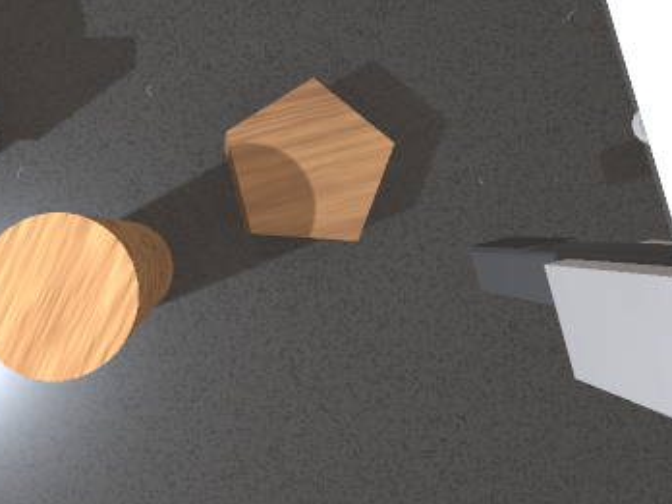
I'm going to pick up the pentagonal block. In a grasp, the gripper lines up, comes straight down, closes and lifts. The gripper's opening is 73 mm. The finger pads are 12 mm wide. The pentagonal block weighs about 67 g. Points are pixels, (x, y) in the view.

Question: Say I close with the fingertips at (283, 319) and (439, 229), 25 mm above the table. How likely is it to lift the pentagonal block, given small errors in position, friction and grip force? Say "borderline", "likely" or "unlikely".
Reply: unlikely
